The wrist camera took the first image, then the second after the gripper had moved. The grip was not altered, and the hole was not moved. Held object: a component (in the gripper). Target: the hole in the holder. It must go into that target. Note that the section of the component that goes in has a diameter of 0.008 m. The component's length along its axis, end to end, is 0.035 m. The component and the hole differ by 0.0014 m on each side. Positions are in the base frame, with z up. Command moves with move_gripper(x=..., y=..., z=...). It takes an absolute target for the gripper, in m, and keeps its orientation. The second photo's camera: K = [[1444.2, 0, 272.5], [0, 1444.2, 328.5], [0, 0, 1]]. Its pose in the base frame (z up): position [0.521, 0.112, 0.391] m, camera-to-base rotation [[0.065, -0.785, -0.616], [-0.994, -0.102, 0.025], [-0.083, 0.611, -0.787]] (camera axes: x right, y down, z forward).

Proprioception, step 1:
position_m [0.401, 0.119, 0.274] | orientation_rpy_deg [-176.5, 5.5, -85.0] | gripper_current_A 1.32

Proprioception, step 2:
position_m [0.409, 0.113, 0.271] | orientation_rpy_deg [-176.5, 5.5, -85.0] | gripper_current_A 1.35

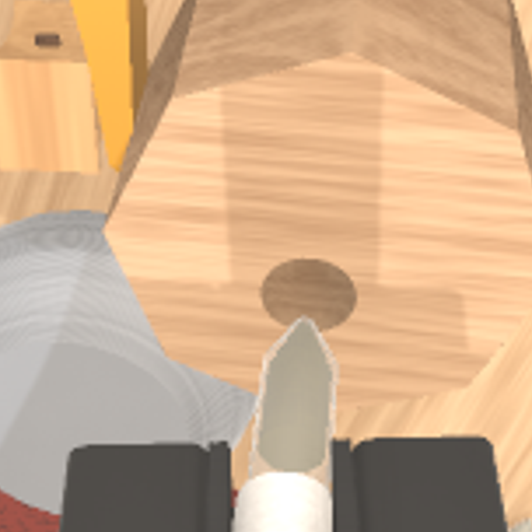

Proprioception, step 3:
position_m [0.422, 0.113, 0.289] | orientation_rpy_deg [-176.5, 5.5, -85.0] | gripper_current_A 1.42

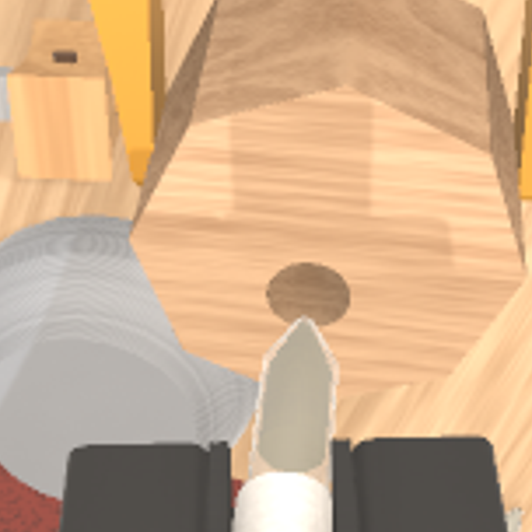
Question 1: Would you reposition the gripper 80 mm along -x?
move_gripper(x=0.342, y=0.113, z=0.289)
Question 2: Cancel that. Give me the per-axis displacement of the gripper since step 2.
[0.013, 0.000, 0.018]
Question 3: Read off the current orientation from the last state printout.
[-176.5, 5.5, -85.0]
